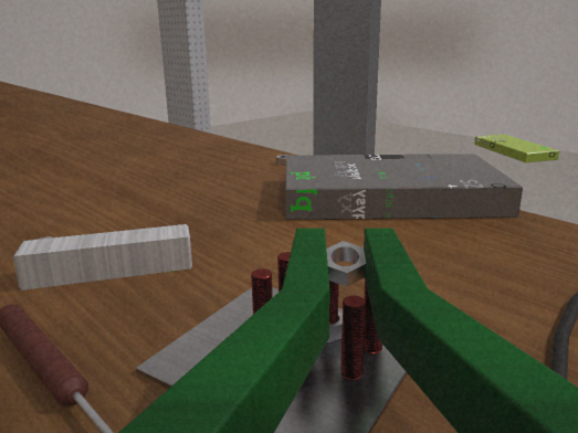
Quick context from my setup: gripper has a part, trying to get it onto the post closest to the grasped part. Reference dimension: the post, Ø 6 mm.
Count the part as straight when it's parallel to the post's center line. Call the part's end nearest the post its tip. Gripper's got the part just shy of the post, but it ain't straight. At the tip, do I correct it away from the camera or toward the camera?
Toward
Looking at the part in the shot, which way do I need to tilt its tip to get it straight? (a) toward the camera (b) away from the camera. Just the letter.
a
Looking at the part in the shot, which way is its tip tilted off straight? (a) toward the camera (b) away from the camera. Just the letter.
b
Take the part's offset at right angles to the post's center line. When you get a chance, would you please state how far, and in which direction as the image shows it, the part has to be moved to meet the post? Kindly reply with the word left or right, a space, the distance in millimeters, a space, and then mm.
right 2.6 mm
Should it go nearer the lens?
Yes
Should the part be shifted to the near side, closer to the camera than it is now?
Yes
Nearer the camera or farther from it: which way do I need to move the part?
Nearer the camera.
